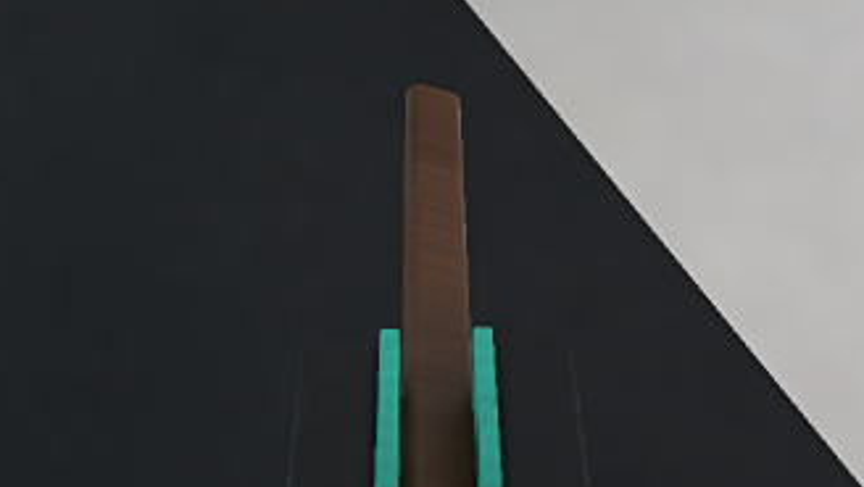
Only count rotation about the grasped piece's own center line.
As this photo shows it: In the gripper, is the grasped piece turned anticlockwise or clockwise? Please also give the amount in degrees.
Clockwise, 19 degrees

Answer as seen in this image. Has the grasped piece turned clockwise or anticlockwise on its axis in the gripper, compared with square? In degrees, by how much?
Clockwise, 19 degrees
